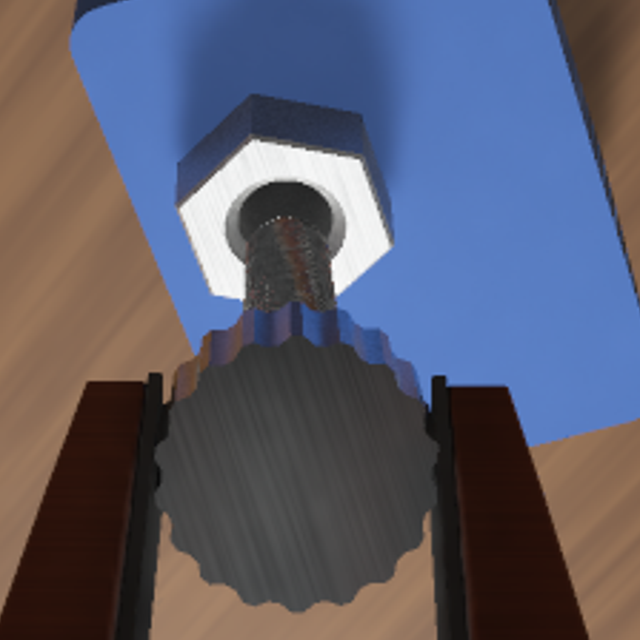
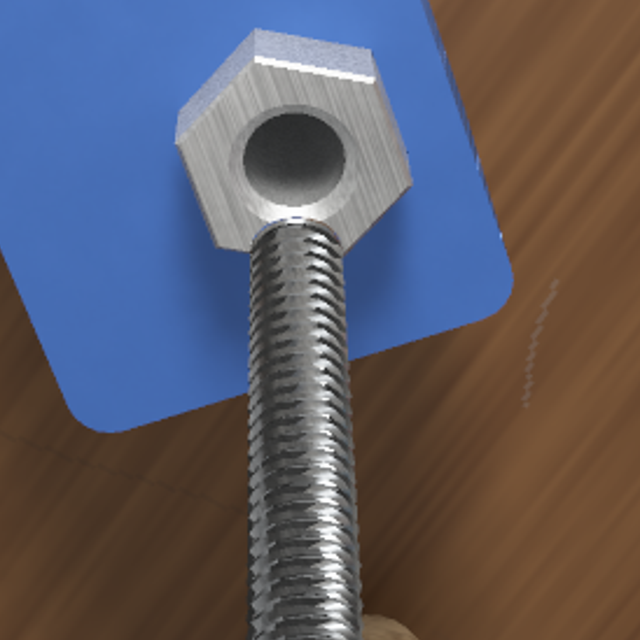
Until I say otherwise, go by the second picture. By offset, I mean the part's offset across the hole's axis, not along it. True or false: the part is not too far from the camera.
False
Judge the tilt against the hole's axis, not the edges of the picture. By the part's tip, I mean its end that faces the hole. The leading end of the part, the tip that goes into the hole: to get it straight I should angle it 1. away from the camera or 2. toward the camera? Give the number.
1
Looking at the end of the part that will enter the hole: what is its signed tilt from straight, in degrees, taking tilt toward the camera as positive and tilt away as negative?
19.2°
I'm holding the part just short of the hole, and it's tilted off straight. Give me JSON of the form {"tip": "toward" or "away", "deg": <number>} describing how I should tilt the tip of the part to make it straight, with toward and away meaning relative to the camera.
{"tip": "away", "deg": 19.2}
